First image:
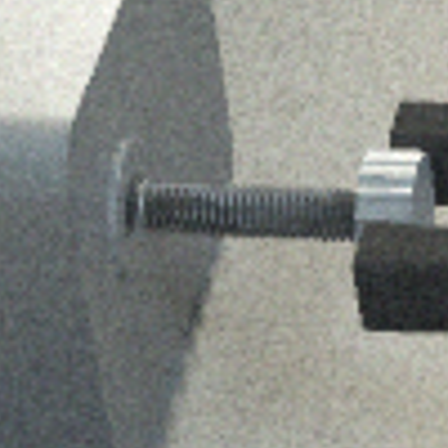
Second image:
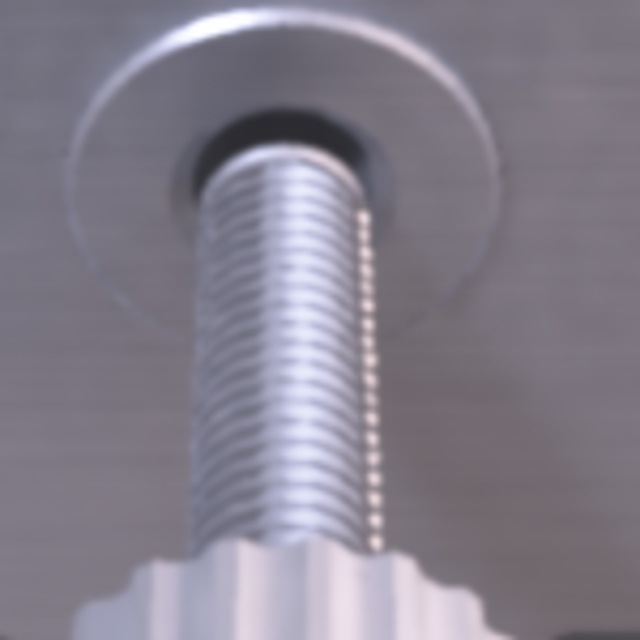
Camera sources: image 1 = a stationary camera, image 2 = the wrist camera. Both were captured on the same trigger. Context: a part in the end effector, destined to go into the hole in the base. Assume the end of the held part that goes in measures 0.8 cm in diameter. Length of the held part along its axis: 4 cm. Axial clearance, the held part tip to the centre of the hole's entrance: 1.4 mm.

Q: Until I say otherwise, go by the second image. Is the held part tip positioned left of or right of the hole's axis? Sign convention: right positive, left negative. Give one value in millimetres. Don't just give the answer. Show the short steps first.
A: Tip at (283, 209), hole at (283, 197)
Gap along the axis ≈ 1.4 mm
Pushed straight in, it lands at (283, 192)
Its miss has a component of 0.4 px left
Scale that way ≈ 21.1 px/mm
Offset = 0.4 / 21.1 = 0.0 mm
Final answer: 0.0
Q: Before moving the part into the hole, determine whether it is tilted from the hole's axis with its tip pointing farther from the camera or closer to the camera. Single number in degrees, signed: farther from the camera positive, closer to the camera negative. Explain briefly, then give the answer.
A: Tip at (283, 209)
20 mm back along its center line: (283, 497)
If it were straight, that would be at (283, 497)
The difference has a component of 0.0 px closer to the camera
At about 17.69 px/mm, that's 0.0 / 17.69 = 0.0 mm
Its tail end leans asin(0.0 / 20) = 0° that way
Final answer: 0
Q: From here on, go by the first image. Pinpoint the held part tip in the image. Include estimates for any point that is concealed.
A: (144, 207)
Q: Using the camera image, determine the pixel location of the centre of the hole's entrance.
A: (135, 208)
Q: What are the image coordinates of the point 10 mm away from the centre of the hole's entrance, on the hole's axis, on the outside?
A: (204, 211)
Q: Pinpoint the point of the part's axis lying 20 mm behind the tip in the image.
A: (281, 212)
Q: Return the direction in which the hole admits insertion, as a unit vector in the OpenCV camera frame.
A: [-1.00, -0.04, 0.06]
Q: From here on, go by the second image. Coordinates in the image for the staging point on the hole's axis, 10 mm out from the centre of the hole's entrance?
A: (283, 331)
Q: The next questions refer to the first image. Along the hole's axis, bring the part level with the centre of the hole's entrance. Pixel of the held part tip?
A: (135, 207)
